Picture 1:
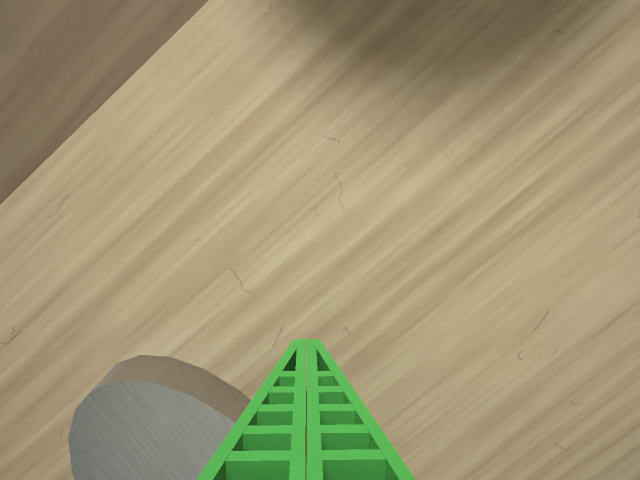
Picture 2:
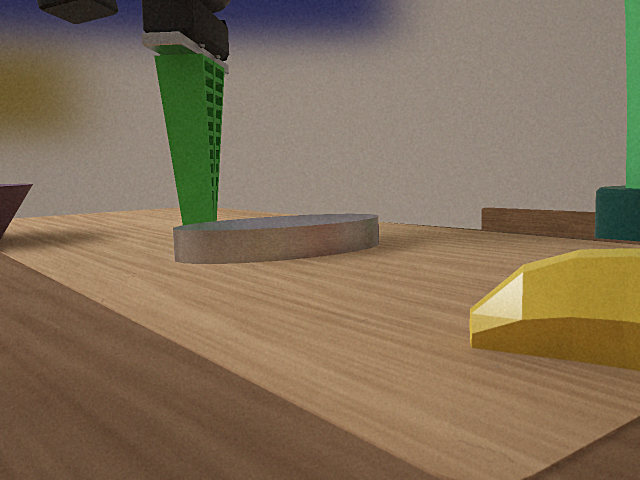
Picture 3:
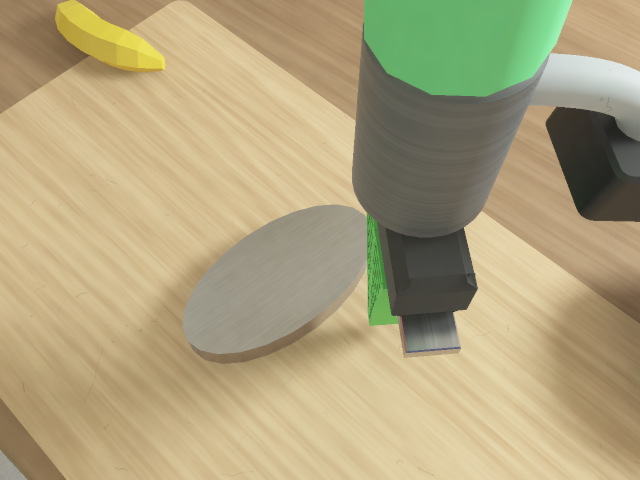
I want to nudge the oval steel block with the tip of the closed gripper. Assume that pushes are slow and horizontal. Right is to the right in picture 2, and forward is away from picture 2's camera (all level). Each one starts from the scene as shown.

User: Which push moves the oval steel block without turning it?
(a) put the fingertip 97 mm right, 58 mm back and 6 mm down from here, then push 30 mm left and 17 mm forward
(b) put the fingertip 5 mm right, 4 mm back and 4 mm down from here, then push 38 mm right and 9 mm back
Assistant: (a)
